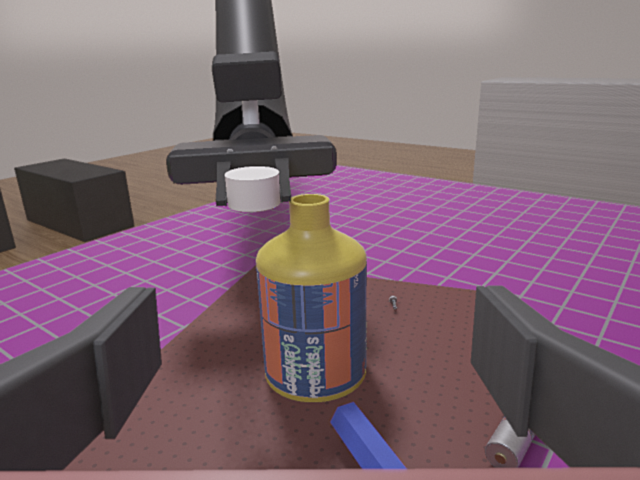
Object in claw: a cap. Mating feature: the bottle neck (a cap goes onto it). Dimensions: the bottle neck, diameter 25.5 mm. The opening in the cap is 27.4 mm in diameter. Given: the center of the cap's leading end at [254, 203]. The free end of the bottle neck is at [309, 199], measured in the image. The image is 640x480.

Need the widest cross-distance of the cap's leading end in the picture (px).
52
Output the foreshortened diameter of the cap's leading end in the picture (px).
15
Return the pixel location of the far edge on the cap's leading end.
[255, 196]
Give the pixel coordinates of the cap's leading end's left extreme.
[228, 205]
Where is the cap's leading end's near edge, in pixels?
[253, 211]
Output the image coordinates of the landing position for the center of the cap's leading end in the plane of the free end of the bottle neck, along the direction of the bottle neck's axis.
[254, 207]
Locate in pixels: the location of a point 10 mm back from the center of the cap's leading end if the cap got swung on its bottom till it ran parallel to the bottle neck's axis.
[253, 187]
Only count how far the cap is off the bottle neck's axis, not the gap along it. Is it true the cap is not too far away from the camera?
Yes
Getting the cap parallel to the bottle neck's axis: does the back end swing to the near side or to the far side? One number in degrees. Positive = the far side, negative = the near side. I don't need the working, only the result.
1
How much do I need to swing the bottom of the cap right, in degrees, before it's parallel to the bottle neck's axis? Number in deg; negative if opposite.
0
